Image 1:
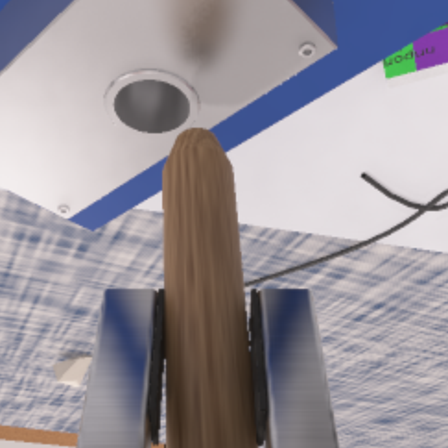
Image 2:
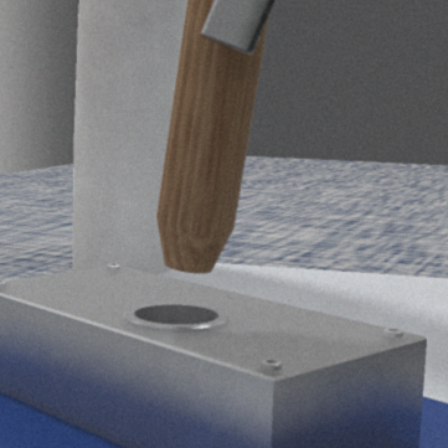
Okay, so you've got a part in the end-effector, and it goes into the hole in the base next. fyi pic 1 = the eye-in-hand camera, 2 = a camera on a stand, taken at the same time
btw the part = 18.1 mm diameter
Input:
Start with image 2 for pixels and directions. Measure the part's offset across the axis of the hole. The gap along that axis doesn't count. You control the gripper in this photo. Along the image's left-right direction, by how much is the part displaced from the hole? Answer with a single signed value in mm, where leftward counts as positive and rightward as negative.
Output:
-2.6 mm
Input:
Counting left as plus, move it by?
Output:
2.6 mm
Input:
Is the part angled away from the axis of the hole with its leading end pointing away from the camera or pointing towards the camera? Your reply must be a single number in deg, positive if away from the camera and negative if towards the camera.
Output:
3
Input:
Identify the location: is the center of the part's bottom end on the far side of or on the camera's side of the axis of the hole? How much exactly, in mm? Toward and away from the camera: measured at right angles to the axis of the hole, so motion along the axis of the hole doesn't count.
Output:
camera's side, 12.2 mm
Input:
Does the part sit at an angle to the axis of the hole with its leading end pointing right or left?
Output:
left
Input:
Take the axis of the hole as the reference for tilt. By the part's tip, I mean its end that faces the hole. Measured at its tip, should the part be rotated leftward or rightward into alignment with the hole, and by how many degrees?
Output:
Rightward, 7°
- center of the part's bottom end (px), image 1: (196,143)
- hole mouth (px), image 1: (152,107)
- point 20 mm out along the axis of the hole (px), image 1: (149,167)
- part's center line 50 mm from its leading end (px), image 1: (204,305)
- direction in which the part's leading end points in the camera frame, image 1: [-0.04, -0.84, 0.53]
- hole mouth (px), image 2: (176,314)
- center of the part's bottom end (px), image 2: (188,267)
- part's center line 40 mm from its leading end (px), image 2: (214,94)
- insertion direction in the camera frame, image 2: [-0.01, 0.98, 0.19]
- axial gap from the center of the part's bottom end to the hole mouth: 14.3 mm
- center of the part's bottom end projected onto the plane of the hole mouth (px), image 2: (186,326)
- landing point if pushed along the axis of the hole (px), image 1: (196,101)
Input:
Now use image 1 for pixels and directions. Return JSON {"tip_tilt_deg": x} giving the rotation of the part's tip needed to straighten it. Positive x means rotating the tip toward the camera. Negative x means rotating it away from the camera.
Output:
{"tip_tilt_deg": 7}
